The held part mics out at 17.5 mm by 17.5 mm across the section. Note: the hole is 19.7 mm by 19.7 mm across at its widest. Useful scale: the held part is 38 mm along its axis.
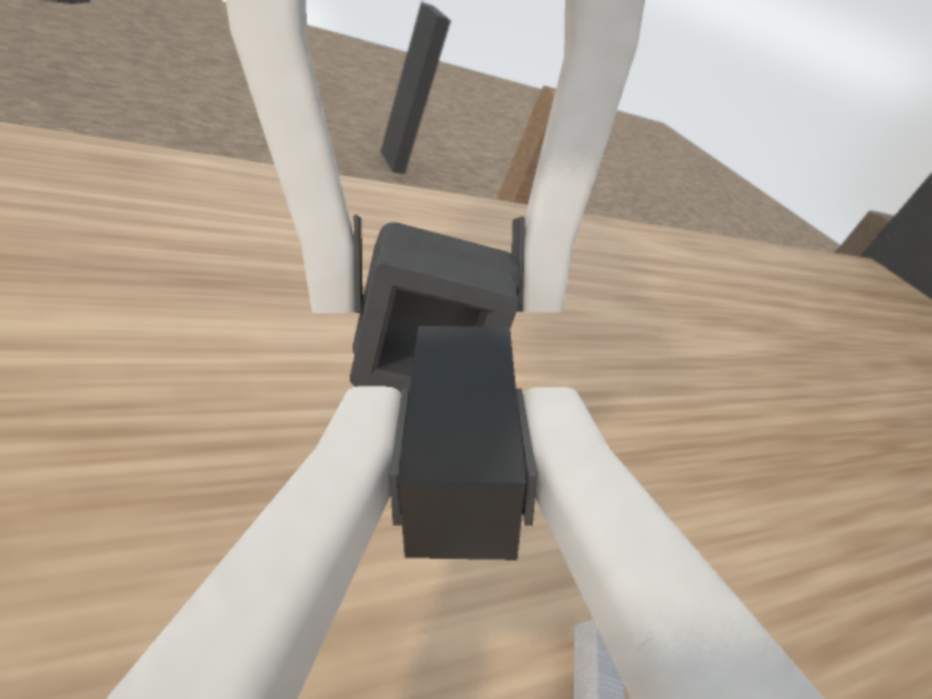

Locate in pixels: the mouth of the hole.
[431, 343]

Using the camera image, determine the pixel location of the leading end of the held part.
[463, 362]

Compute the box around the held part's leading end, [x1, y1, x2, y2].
[418, 325, 510, 396]

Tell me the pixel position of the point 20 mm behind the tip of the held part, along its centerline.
[462, 433]

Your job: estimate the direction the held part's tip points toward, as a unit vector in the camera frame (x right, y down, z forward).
[0.02, -0.57, 0.82]

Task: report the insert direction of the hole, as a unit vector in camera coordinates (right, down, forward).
[0.00, -0.46, 0.89]

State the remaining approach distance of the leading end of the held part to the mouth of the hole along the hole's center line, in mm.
8.7 mm

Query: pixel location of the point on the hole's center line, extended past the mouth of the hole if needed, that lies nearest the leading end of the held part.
[429, 364]

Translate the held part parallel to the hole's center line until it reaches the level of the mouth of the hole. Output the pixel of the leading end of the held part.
[463, 341]

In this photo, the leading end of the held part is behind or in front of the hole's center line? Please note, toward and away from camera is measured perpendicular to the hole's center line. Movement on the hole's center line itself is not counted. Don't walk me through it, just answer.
in front

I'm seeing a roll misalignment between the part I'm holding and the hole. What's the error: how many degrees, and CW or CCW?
15° CCW

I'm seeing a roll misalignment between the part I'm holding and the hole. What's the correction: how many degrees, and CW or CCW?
15° CW

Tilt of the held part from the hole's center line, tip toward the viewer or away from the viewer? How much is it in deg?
7° toward

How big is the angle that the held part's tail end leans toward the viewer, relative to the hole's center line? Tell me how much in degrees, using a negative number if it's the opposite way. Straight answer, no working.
-7

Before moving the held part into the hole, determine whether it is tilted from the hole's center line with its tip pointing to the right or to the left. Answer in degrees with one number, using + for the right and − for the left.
+1
